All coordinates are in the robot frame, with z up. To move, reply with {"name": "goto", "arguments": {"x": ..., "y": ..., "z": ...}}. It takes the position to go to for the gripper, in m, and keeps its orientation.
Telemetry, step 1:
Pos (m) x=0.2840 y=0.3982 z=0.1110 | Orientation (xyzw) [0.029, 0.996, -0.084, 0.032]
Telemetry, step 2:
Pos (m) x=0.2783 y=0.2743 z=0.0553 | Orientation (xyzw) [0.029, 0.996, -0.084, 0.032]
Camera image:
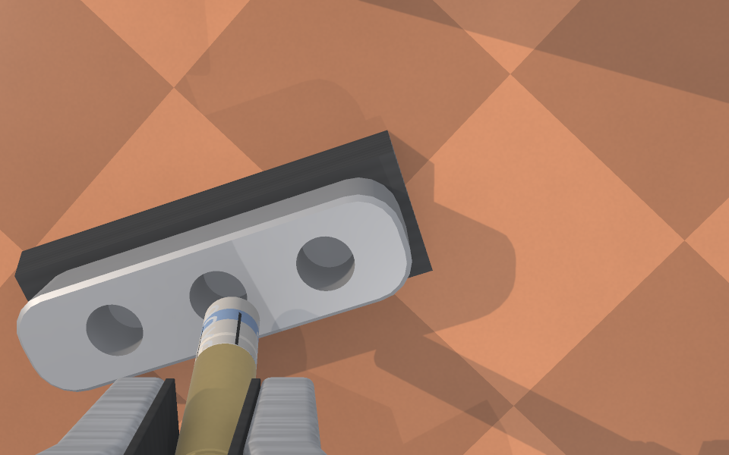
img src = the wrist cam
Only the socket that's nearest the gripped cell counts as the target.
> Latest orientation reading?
[0.029, 0.996, -0.084, 0.032]
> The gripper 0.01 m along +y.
{"name": "goto", "arguments": {"x": 0.2783, "y": 0.2843, "z": 0.0553}}
